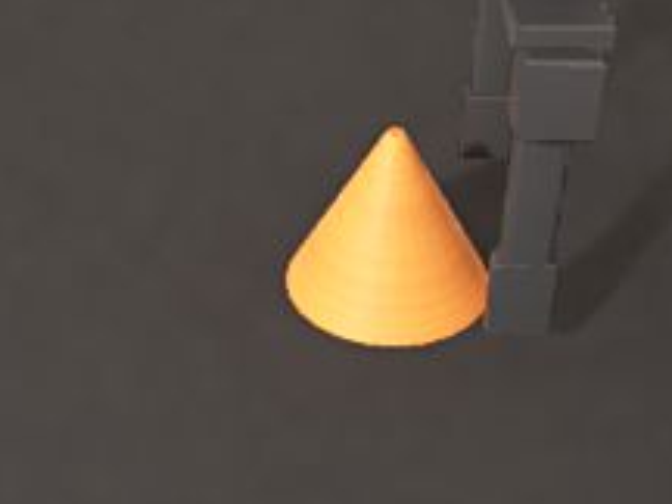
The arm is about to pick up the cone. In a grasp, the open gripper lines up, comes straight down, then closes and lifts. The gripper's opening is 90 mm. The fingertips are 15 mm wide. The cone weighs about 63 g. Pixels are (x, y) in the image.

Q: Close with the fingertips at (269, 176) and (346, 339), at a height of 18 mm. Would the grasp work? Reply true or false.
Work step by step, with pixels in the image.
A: Way in: clear.
The fingers overlap it by 4 mm from their tips.
They meet a corner or a slope.
That's too steep for friction to hold.
Answer: false
